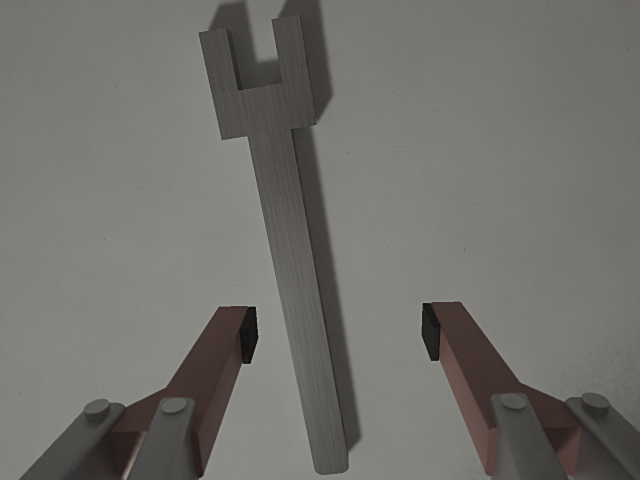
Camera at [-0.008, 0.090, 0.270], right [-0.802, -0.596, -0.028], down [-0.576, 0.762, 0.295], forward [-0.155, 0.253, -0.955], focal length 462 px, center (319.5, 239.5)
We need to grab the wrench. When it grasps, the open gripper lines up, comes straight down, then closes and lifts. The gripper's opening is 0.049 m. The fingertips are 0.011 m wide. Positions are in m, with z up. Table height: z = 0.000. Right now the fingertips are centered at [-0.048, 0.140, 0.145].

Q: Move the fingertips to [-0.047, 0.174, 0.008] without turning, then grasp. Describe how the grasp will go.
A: It's held firmly, and lifts cleanly.

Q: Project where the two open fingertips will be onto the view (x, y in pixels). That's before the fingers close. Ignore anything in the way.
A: [259, 256] and [340, 254]
